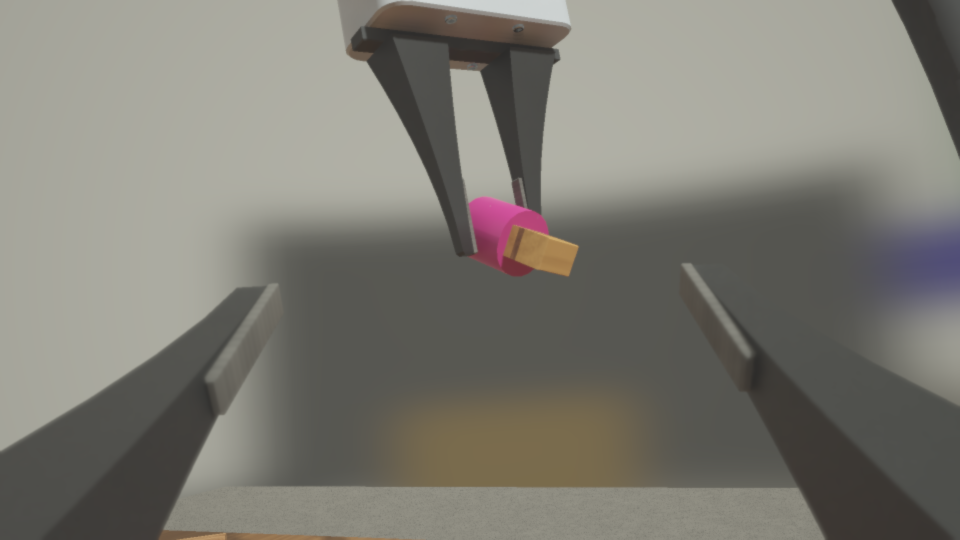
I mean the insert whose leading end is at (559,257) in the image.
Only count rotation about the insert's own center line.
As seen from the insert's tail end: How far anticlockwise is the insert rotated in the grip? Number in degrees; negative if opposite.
15.9
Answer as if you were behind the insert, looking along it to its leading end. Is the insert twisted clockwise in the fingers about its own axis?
No
